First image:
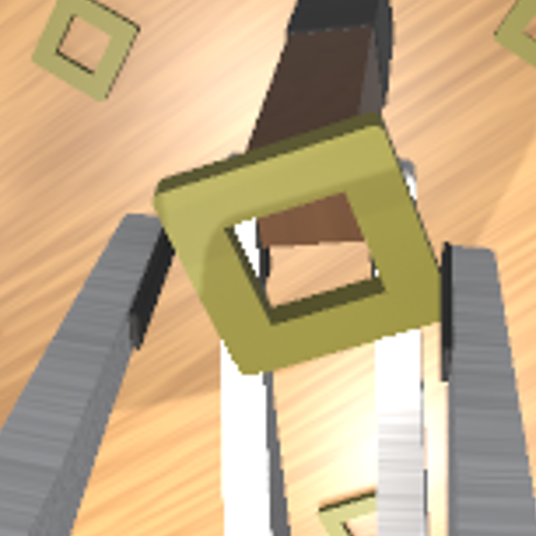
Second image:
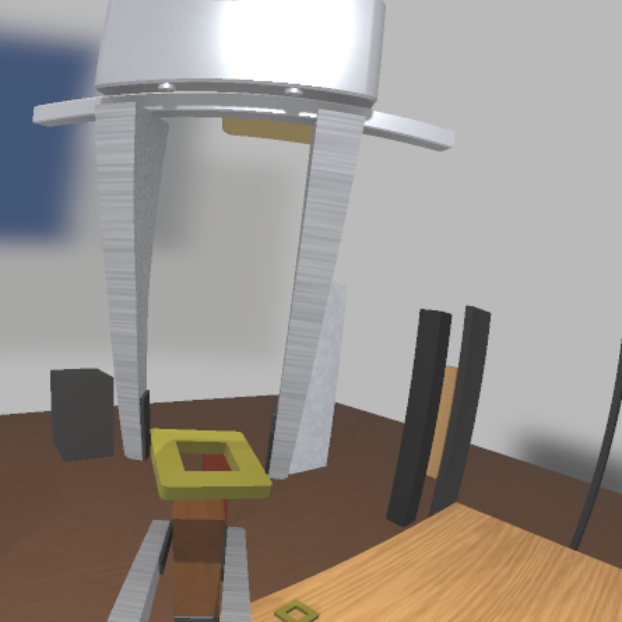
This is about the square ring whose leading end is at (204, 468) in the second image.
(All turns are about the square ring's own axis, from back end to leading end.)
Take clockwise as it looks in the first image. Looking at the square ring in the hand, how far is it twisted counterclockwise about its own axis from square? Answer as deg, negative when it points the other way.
+23
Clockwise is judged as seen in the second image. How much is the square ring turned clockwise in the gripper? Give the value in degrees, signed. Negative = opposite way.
-23
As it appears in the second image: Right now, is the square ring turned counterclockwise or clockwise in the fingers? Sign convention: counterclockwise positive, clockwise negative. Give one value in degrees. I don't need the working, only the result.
+23
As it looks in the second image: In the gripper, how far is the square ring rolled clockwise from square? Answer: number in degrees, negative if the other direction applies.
-23
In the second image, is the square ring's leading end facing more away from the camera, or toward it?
away
